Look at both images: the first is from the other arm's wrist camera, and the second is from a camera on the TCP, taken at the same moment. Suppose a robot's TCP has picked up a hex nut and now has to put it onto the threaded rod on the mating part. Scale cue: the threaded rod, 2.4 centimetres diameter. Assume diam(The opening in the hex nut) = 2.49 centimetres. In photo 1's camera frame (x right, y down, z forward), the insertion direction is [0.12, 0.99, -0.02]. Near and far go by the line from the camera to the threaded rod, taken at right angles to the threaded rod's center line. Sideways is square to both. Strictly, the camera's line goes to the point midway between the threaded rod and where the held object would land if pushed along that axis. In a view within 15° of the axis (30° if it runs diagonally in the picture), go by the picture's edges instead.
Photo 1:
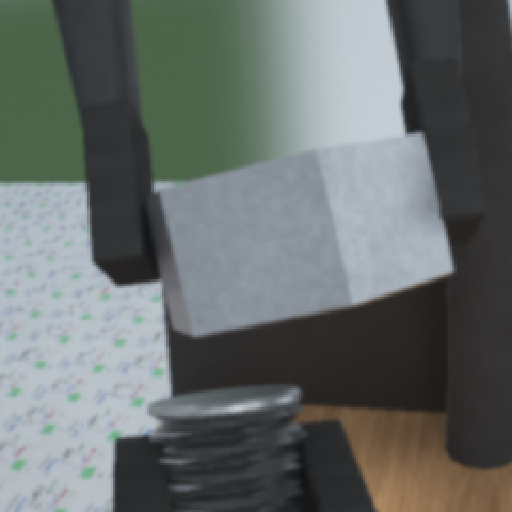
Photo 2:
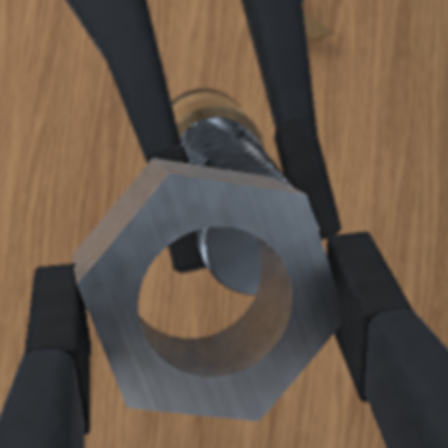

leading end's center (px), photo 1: (308, 303)
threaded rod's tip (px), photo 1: (223, 395)
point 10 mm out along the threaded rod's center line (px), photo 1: (216, 328)
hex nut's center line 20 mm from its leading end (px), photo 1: (277, 171)
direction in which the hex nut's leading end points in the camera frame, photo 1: [0.23, 0.97, 0.04]
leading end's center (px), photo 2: (194, 272)
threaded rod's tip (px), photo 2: (260, 241)
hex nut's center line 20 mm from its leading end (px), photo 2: (216, 302)
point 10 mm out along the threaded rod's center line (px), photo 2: (268, 257)
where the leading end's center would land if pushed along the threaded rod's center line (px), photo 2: (189, 252)
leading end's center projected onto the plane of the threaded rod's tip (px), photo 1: (317, 384)

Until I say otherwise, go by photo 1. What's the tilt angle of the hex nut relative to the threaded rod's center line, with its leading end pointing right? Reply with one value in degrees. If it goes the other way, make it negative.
+6

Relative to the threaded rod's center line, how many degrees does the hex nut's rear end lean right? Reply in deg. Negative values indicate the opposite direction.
-6

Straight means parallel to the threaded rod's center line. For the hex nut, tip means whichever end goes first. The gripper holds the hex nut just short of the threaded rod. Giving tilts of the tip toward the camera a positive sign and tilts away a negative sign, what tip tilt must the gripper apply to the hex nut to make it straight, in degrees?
+4°
